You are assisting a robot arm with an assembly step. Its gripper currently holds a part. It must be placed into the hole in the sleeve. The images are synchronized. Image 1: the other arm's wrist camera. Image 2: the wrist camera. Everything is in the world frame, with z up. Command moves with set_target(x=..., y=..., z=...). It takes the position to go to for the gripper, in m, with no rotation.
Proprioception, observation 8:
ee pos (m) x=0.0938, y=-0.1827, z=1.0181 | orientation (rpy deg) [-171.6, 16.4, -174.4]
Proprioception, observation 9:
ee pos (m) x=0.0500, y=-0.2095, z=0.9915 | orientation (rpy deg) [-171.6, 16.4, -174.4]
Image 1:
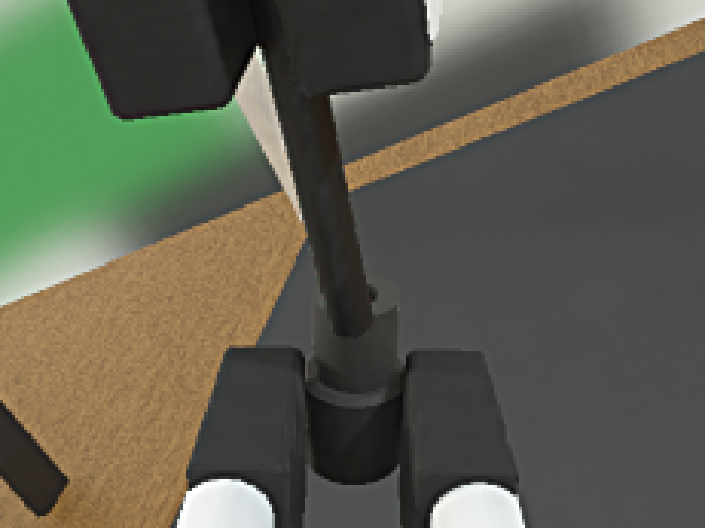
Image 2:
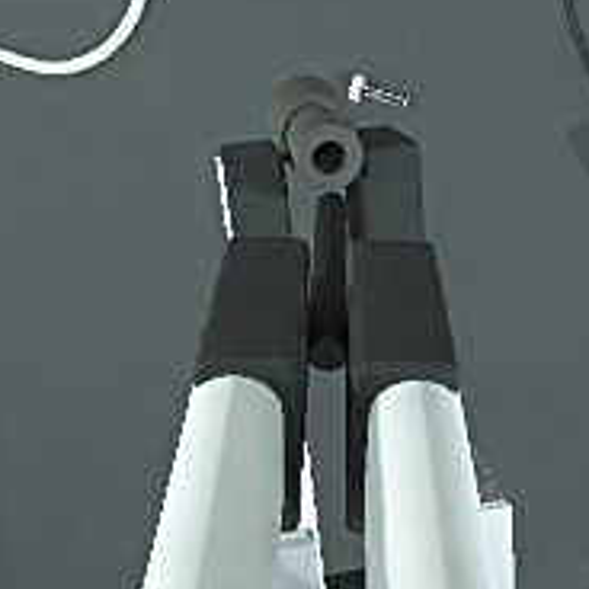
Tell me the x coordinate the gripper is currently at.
0.0500 m

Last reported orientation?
[-171.6, 16.4, -174.4]
